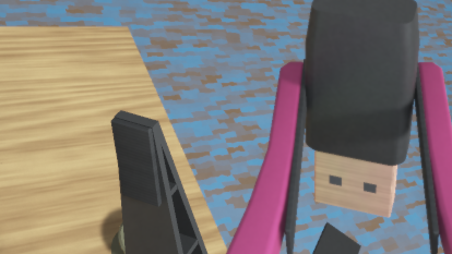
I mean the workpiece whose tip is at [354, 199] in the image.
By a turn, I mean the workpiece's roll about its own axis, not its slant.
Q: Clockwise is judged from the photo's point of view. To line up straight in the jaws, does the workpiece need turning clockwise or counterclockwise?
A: counterclockwise
